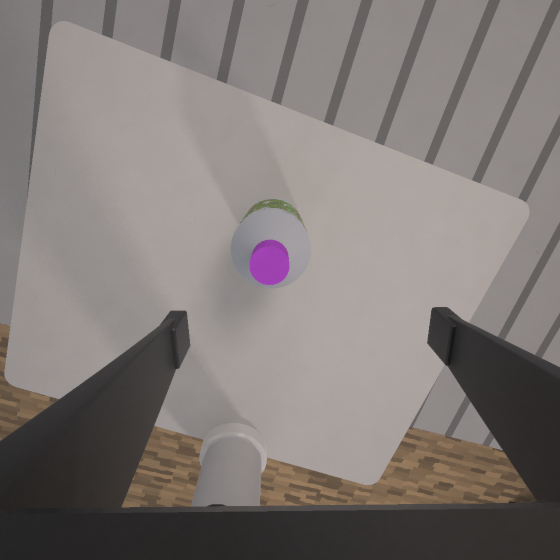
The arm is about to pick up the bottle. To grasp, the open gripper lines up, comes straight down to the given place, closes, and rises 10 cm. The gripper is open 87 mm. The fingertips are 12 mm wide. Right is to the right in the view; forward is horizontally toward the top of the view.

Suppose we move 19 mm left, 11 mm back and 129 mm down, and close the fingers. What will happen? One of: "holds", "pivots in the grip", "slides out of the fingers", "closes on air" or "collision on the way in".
holds
